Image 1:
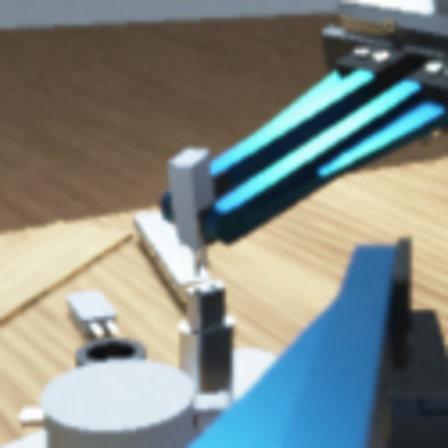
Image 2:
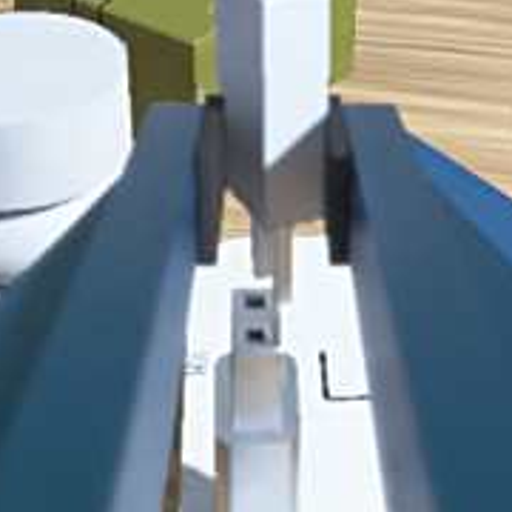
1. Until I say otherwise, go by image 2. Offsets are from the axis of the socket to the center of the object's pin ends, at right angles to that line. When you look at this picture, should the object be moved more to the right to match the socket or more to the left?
left
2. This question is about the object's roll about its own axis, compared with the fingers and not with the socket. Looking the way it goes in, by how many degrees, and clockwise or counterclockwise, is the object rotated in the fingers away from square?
It's rotated 24.7° counterclockwise away from square.
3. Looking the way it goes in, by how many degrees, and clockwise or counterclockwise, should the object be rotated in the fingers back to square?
It should be rotated 24.7° clockwise back to square.
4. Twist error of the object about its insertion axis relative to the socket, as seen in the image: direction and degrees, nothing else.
counterclockwise 23.3°
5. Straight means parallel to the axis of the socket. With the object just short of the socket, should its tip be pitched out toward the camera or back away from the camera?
Back away from the camera
